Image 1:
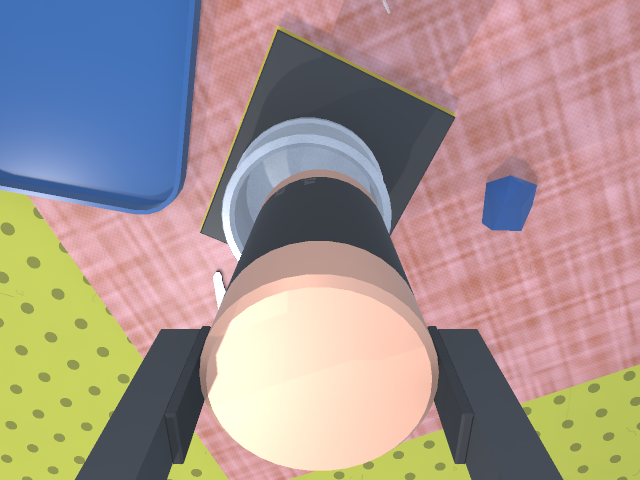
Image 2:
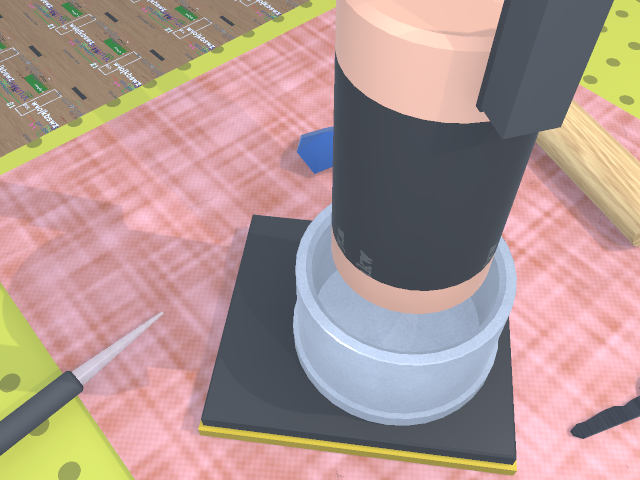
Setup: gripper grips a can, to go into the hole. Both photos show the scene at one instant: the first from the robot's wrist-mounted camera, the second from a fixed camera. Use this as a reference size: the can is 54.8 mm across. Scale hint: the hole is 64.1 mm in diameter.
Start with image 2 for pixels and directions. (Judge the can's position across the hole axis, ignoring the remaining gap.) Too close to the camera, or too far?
Too far.
